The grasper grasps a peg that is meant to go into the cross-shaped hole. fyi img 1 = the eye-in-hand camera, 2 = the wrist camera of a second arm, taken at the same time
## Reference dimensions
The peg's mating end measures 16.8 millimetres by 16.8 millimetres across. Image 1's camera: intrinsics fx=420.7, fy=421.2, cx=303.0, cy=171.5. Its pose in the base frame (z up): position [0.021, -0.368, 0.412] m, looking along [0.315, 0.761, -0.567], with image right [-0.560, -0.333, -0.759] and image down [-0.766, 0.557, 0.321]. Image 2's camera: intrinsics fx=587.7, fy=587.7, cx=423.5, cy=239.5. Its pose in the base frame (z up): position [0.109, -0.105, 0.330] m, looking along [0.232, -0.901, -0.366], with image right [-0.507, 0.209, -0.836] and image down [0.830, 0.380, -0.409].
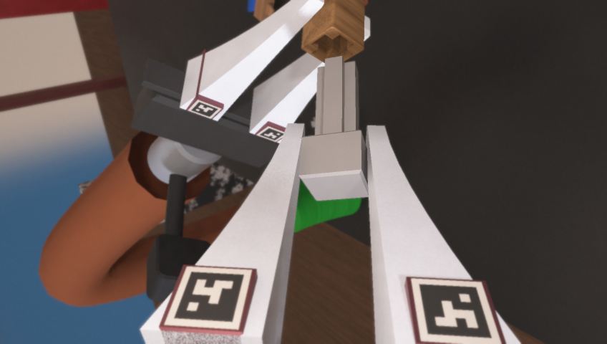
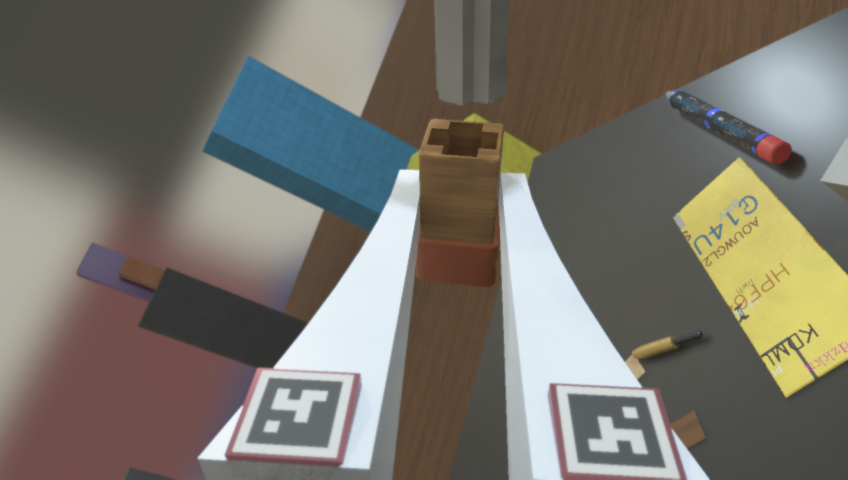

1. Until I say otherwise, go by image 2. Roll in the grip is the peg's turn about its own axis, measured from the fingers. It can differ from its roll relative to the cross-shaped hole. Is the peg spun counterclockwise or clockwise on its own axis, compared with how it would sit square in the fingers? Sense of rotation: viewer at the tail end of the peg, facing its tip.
counterclockwise
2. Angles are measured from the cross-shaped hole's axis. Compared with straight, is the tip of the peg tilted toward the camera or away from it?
The tip is tilted 5° toward the camera.
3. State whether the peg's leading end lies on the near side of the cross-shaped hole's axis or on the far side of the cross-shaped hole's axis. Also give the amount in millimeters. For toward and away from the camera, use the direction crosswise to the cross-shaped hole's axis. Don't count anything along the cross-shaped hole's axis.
3 mm to the far side
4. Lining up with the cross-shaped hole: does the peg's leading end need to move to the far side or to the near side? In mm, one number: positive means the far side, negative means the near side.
-3
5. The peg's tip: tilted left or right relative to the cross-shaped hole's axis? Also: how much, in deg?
2 degrees right
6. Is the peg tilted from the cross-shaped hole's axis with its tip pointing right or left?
right
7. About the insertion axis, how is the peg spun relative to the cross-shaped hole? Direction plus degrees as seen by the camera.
CW 31°
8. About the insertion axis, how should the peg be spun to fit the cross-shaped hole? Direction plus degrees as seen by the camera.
CCW 31°
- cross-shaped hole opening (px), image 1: (332, 49)
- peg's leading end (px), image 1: (337, 68)
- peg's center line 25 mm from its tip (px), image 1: (337, 115)
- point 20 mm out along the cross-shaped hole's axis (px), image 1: (330, 86)
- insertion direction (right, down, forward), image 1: [0.07, -0.93, 0.37]
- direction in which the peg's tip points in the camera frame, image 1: [0.05, -0.89, 0.44]
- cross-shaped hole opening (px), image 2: (463, 138)
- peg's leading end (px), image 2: (470, 95)
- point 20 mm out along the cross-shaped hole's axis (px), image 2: (465, 67)
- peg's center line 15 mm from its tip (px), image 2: (471, 36)
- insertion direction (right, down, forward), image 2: [0.01, 0.78, 0.62]
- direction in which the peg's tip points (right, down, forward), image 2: [0.04, 0.83, 0.55]
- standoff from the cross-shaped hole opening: 11 mm
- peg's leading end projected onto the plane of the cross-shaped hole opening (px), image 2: (469, 133)
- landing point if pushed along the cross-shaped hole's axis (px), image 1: (338, 47)
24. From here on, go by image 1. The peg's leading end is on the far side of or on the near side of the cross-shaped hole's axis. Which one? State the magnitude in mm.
1 mm to the near side
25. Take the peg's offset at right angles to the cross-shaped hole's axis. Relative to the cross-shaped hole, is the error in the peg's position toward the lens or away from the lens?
Toward the lens
